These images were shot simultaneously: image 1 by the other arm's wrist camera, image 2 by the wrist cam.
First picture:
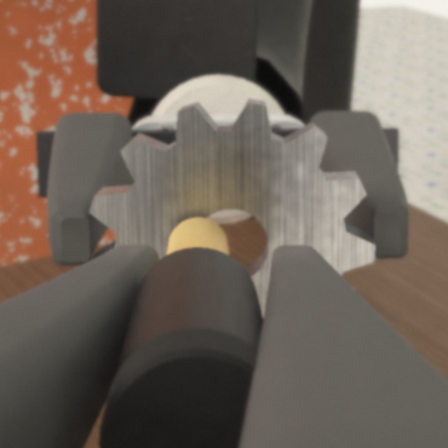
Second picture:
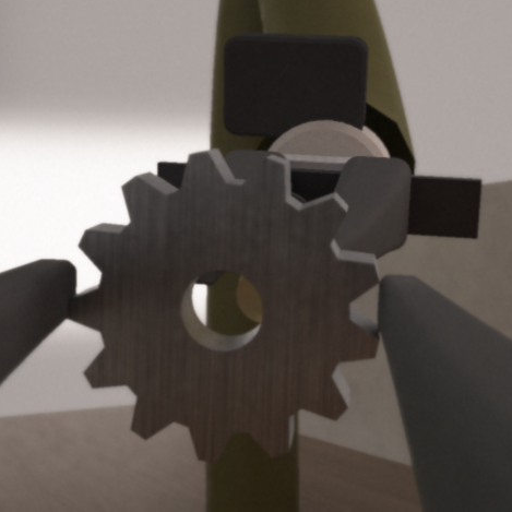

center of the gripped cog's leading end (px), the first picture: [231, 245]
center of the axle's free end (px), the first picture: [198, 246]
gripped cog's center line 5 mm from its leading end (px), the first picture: [232, 239]
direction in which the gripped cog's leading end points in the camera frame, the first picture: [0.03, 0.15, -0.99]
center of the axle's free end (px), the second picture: [265, 294]
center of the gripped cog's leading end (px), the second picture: [230, 298]
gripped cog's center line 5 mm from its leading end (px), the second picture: [226, 304]
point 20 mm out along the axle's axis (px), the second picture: [258, 324]
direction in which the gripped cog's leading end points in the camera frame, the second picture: [0.09, -0.13, 0.99]
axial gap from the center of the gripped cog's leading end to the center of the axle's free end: 2 mm
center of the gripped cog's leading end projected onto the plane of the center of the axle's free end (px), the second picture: [232, 295]
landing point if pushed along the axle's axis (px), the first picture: [231, 248]
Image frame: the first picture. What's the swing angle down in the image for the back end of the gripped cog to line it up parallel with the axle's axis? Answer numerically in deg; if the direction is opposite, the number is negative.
1.2
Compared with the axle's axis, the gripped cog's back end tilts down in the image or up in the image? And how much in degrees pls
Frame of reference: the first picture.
up, 1.2 degrees
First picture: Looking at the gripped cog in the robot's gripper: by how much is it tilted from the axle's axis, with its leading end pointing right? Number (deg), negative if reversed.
-3.8
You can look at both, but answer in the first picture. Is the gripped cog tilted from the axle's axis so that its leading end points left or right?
left
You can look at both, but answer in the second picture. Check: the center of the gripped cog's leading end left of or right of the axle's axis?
left
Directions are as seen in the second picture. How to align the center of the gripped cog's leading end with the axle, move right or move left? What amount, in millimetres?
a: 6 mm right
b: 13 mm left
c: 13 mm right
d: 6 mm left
a
